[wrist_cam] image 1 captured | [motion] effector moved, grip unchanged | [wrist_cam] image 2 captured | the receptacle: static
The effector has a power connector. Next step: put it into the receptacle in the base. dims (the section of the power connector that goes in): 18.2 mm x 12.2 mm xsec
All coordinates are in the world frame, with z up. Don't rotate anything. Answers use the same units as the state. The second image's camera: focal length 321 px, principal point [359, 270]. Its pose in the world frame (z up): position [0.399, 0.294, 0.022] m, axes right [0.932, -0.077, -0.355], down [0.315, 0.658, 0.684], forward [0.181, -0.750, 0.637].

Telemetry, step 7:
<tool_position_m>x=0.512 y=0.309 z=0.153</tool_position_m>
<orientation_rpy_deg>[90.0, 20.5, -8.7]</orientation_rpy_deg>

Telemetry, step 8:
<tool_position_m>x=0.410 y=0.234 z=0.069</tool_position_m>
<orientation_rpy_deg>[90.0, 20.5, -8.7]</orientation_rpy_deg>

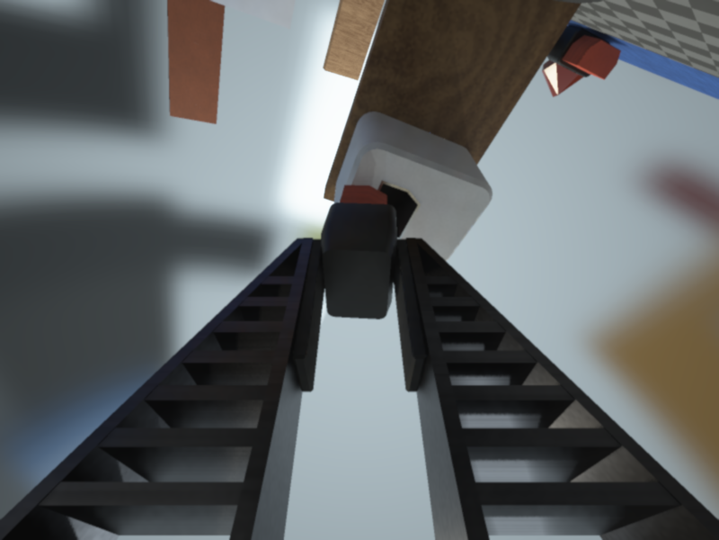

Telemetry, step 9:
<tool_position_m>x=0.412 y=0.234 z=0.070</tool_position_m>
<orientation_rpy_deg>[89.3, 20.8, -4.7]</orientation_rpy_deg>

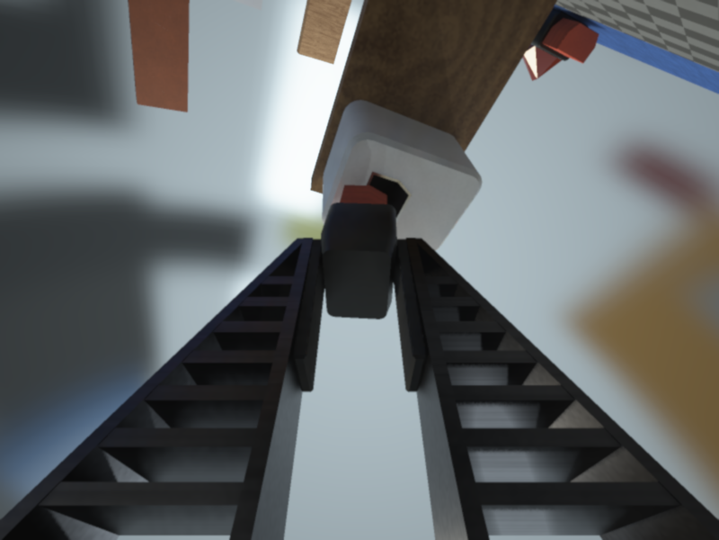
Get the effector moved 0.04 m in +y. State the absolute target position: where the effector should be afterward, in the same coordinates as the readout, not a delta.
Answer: x=0.412 y=0.274 z=0.070
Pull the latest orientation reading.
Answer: [89.3, 20.8, -4.7]
